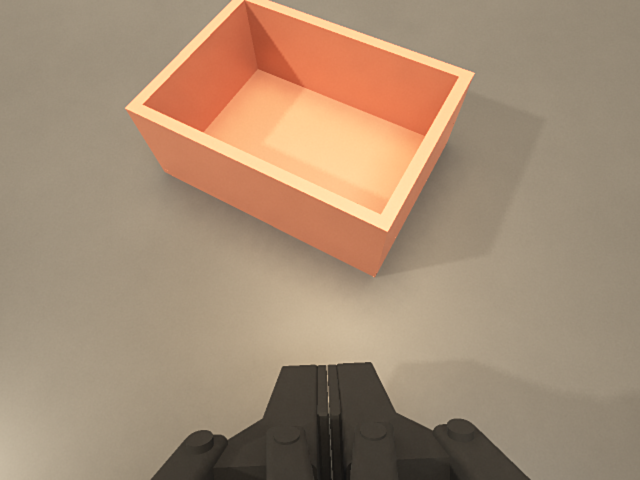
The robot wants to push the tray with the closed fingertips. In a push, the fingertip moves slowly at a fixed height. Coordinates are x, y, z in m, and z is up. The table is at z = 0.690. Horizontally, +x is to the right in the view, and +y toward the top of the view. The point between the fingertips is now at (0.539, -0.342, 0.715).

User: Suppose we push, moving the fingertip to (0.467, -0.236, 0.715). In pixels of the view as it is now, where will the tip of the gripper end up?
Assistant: (133, 99)

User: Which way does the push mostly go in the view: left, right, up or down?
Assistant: up

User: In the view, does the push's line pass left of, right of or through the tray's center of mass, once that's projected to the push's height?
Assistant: Left of it

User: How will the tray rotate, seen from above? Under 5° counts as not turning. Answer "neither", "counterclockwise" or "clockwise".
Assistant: clockwise
